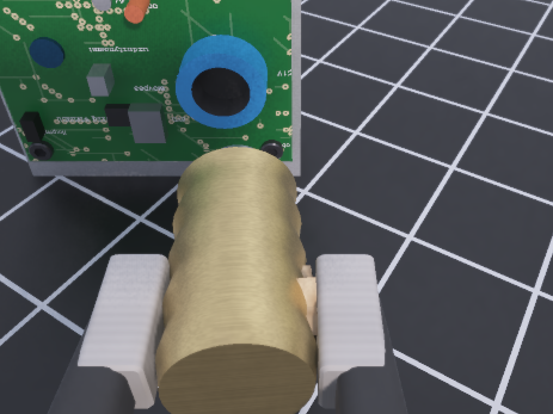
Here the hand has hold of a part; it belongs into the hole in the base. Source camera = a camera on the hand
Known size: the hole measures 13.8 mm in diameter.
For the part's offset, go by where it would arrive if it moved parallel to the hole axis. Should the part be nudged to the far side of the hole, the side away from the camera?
Yes

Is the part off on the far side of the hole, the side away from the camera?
No

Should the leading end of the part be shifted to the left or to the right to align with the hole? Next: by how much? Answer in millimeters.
left, 6.0 mm

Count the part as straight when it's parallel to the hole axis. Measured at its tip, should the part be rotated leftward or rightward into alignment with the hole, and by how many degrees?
Rightward, 4.2°

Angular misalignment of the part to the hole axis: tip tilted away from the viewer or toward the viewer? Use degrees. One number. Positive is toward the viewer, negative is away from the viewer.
-4.1

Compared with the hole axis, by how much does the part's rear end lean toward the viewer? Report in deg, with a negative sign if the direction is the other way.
4.1
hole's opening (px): (220, 92)
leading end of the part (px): (237, 169)
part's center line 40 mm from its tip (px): (238, 350)
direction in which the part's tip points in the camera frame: [-0.09, -0.59, 0.80]
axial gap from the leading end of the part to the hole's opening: 28.0 mm
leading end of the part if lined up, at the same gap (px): (206, 172)
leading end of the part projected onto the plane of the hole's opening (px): (247, 89)
